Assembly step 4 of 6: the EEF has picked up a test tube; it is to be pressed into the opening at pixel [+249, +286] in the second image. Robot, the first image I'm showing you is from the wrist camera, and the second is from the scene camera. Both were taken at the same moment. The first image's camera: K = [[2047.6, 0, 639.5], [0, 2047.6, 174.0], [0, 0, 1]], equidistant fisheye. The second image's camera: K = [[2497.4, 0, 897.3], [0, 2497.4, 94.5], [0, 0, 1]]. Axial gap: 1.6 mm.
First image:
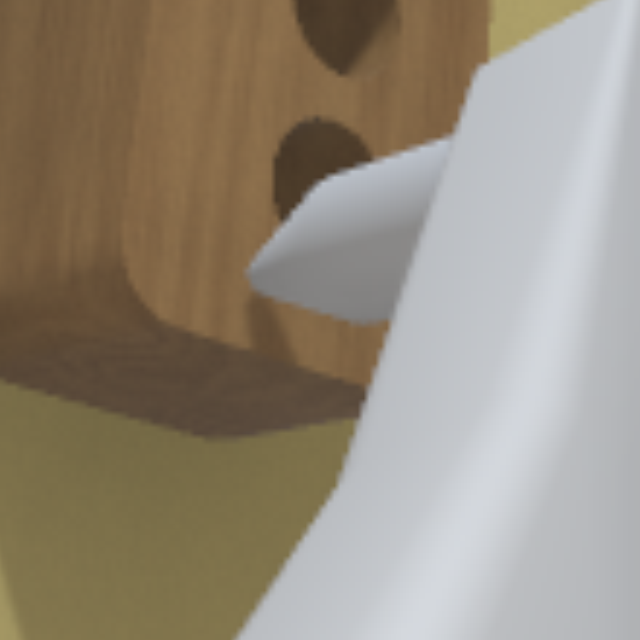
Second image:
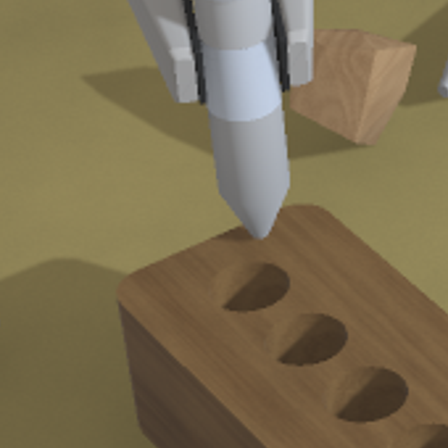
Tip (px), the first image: [261, 276]
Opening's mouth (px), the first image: [330, 194]
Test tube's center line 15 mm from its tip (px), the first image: [390, 238]
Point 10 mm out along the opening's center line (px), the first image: [411, 171]
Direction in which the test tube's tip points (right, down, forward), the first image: [-0.79, 0.23, 0.56]
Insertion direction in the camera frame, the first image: [-0.78, 0.20, 0.59]
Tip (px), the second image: [260, 232]
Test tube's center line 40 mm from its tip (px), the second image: [237, 48]
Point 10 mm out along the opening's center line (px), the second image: [243, 240]
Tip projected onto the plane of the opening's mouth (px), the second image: [261, 239]
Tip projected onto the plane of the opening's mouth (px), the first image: [249, 279]

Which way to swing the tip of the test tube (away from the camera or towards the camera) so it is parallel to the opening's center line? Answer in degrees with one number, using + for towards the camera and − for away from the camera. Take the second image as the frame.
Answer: 2.5

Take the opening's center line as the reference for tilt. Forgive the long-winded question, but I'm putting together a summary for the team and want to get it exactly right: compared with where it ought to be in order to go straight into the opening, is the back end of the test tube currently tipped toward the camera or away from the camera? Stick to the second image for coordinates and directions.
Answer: Toward

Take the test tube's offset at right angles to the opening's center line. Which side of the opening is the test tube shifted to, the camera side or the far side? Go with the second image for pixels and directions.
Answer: The far side, 12.8 mm.
